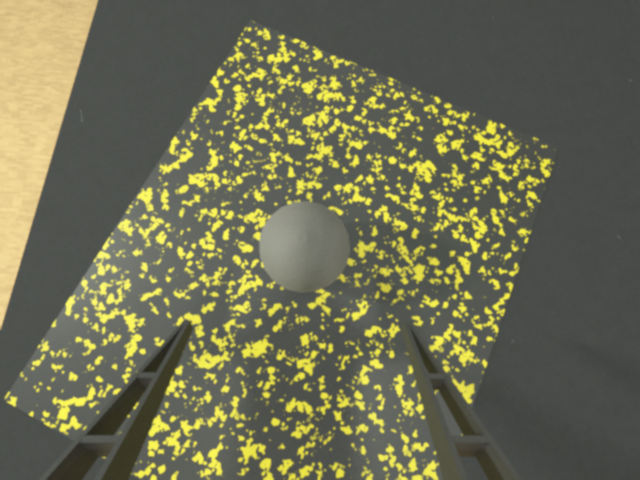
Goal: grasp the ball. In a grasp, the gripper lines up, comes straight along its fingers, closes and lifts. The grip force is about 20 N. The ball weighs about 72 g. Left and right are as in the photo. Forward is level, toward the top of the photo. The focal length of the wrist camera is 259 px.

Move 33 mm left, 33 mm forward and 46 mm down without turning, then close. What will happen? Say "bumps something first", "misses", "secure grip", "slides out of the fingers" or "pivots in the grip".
bumps something first

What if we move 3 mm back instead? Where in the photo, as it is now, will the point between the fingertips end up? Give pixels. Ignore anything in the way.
(297, 330)

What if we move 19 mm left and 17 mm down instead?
(265, 321)

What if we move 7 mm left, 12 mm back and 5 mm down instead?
(284, 348)
